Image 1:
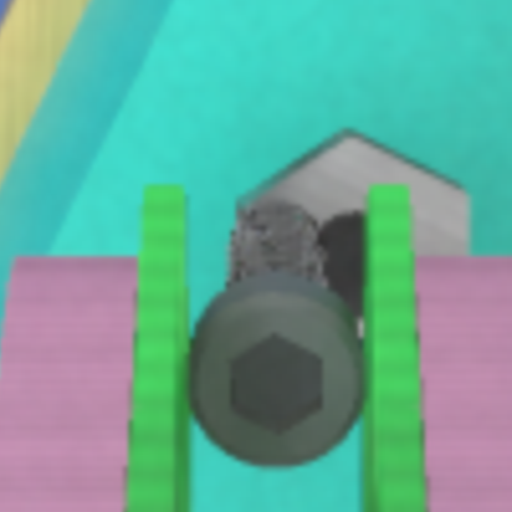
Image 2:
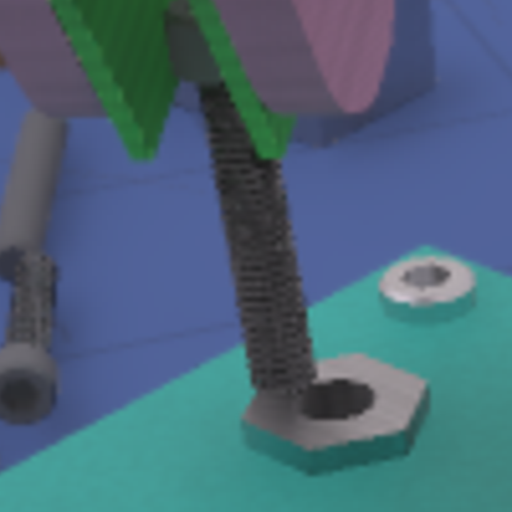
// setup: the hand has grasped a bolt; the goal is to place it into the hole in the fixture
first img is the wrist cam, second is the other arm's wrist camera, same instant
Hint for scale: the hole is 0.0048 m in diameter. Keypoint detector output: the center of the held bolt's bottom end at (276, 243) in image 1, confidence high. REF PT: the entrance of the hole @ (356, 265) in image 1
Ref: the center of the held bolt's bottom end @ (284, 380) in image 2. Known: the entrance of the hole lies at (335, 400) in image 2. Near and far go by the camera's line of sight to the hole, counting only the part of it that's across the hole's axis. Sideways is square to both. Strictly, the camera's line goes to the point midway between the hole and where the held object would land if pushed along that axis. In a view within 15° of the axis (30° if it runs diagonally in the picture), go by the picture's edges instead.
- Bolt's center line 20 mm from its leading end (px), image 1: (276, 361)
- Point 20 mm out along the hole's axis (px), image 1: (419, 409)
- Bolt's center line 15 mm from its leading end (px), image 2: (242, 139)
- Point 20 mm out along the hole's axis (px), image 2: (304, 78)
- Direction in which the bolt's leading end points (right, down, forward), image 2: [0.12, 0.89, 0.44]
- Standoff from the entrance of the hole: 0 mm
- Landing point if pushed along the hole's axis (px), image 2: (285, 385)
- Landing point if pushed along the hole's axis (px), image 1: (275, 241)

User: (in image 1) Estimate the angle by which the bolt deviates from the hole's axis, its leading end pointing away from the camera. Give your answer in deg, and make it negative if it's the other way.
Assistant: 4.0

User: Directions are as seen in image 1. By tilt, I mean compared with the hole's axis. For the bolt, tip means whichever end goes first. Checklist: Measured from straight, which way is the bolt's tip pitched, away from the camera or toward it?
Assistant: The tip is pitched 4.0° away from the camera.

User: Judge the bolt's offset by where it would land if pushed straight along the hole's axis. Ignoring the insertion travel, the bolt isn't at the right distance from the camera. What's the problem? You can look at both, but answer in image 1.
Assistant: It's too close to the camera.

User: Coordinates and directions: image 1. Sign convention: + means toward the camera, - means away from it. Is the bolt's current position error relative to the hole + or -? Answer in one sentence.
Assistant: The error is +.

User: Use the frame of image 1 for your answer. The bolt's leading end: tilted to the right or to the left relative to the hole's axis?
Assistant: Right

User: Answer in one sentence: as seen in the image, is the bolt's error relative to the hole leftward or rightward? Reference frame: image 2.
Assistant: Its error is leftward.

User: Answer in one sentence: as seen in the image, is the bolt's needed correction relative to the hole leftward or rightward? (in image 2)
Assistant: Its needed correction is rightward.
